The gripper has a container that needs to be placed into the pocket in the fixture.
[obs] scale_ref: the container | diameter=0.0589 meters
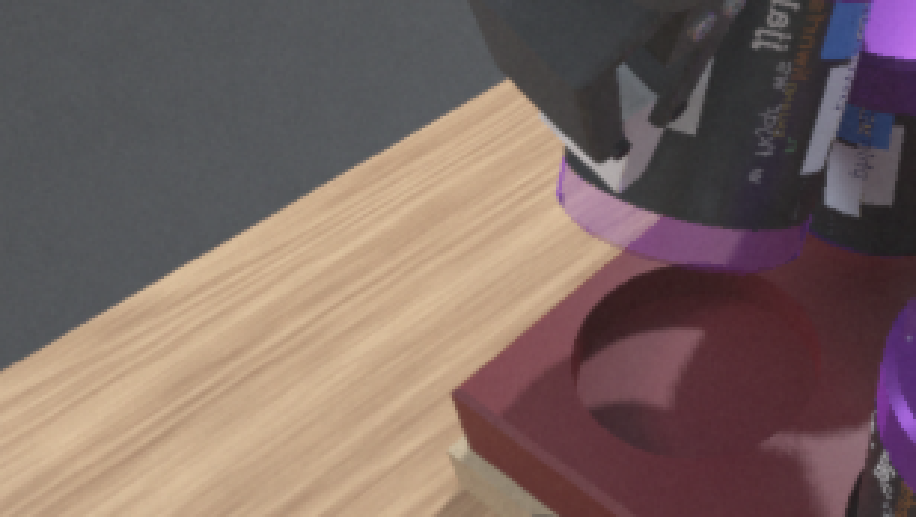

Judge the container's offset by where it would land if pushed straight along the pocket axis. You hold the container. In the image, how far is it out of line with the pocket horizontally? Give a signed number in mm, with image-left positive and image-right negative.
+2.6 mm
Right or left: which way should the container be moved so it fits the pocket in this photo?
right
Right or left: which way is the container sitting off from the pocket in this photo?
left
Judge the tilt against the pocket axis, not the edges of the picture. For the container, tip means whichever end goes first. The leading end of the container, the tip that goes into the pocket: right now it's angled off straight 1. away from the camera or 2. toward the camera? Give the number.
2
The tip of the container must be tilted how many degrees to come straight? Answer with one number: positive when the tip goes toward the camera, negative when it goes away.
-24°
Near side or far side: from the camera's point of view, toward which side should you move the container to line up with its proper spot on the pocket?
Near side
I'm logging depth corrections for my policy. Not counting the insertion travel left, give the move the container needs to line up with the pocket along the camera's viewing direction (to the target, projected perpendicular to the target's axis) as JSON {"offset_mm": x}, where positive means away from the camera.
{"offset_mm": -8.7}
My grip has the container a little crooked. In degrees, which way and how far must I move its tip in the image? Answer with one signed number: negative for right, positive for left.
-15°
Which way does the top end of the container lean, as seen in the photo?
Right
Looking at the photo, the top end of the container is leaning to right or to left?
right
